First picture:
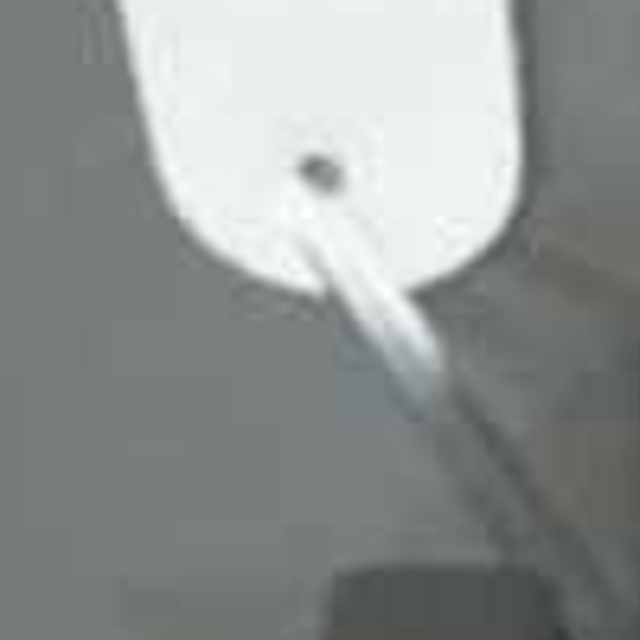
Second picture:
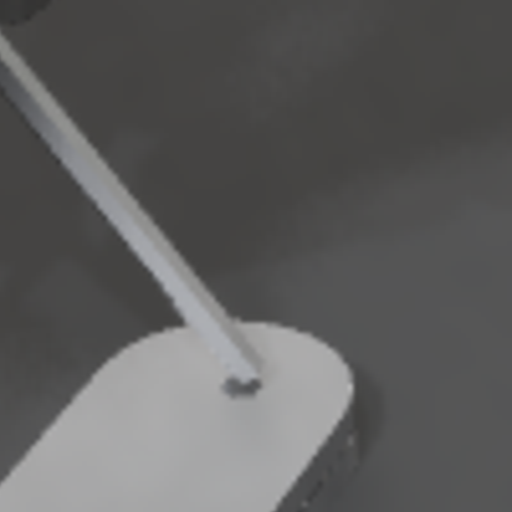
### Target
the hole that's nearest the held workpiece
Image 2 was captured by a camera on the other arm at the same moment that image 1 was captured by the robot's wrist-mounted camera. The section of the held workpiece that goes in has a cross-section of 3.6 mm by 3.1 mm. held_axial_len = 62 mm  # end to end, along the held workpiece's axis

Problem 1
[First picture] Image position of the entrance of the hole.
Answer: (320, 176)

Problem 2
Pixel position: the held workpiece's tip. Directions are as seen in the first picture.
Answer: (296, 194)

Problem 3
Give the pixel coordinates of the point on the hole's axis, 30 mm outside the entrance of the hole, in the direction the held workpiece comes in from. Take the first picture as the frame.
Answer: (234, 515)

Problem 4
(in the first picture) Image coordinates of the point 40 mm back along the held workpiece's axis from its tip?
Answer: (504, 498)

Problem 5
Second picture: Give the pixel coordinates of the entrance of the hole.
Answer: (241, 386)

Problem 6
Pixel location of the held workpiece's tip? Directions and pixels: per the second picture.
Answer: (251, 372)

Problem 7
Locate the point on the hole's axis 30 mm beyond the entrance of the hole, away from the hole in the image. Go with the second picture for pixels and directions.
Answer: (219, 123)

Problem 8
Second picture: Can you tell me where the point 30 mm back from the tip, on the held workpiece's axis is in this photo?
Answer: (73, 153)

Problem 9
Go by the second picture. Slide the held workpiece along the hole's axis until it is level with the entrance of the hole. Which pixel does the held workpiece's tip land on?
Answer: (252, 389)

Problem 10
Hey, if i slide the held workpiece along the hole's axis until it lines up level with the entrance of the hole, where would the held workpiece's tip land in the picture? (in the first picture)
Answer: (301, 175)

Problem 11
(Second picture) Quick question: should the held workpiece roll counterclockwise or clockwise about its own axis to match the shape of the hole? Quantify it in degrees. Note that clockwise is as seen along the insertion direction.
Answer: Unclear from this view: probably between 21° clockwise and 14° counterclockwise. I'd look again from closer, or from another side.

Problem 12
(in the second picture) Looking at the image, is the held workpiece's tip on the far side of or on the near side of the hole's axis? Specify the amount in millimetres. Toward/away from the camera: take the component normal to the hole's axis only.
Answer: near side, 0.8 mm

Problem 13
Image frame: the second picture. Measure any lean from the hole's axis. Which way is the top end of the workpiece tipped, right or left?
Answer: It's tipped left.

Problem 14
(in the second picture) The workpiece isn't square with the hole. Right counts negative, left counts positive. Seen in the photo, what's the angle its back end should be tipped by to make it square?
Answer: -30°

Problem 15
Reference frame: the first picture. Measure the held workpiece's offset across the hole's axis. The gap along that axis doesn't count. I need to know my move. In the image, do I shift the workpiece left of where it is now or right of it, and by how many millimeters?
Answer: Right of it, 1.3 mm

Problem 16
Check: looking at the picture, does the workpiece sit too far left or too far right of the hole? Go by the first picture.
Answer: Too far left
